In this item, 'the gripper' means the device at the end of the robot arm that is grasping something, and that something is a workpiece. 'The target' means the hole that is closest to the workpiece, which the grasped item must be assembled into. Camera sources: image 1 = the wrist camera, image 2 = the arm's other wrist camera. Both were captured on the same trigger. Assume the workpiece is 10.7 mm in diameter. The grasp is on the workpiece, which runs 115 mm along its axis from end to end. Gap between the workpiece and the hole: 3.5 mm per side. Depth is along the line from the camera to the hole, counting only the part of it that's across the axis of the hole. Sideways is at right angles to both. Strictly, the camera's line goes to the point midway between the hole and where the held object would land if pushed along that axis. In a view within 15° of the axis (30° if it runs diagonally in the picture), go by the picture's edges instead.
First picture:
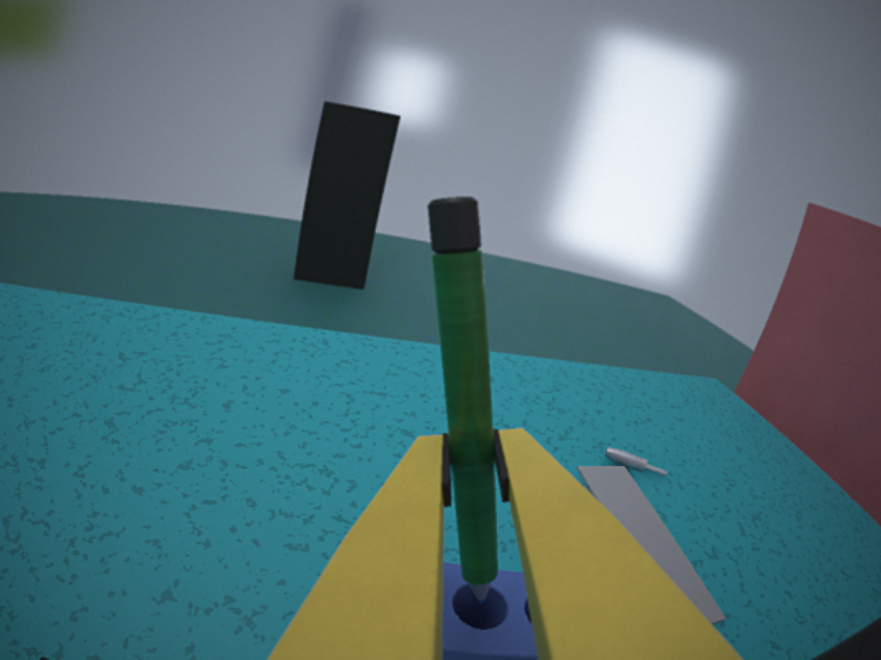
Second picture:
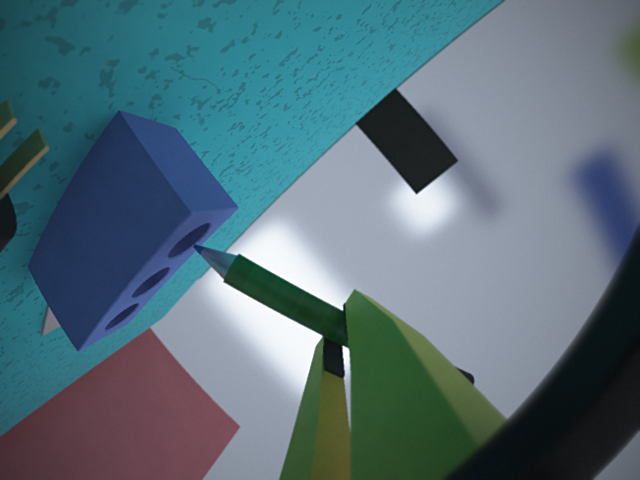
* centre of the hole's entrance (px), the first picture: (481, 605)
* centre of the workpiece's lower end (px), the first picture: (481, 602)
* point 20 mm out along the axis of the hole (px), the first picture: (501, 570)
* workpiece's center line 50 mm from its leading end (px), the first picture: (473, 471)
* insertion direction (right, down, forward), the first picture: [-0.23, 0.90, 0.38]
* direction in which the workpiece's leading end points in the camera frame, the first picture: [0.09, 0.97, 0.23]
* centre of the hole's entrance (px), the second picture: (189, 241)
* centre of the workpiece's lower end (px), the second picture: (193, 245)
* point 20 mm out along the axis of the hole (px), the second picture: (228, 289)
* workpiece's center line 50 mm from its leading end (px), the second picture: (327, 320)
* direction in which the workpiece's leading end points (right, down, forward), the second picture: [-0.86, -0.49, -0.10]
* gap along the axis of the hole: 2.1 mm
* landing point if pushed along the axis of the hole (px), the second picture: (190, 240)
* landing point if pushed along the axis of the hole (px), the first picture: (479, 606)

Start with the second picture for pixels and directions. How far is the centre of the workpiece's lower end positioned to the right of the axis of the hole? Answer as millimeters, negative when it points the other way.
0.3
